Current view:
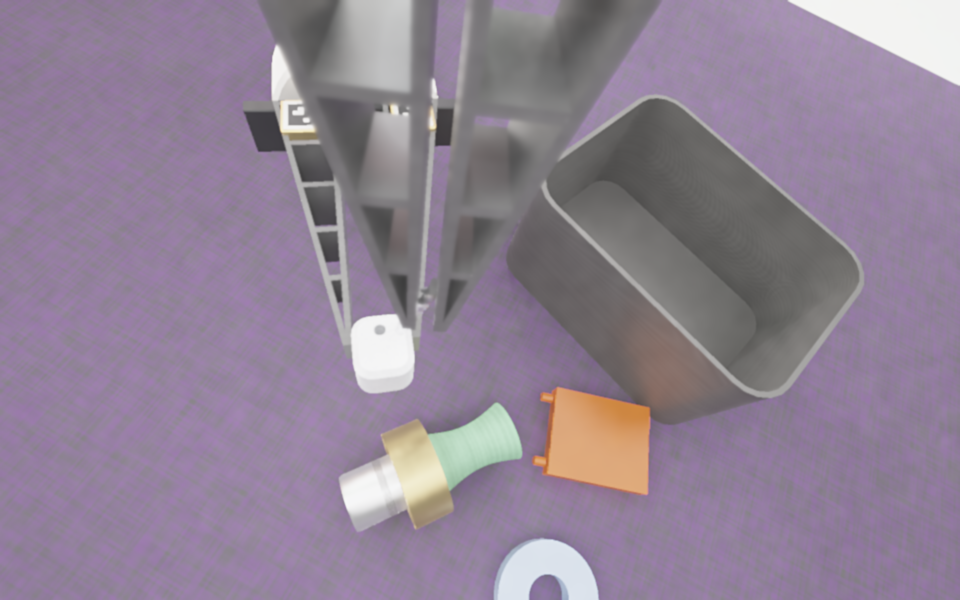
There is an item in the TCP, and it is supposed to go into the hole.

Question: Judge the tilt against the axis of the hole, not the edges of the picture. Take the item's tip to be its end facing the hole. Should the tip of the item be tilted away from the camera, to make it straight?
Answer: No
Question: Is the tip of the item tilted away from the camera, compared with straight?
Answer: Yes
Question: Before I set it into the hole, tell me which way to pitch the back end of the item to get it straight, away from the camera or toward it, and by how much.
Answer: Away from the camera by 16.6°
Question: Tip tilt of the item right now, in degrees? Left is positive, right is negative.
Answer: +6.0°
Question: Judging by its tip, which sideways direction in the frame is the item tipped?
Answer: Left
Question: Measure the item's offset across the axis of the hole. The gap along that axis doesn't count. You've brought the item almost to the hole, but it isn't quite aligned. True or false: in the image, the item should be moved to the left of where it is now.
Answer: True
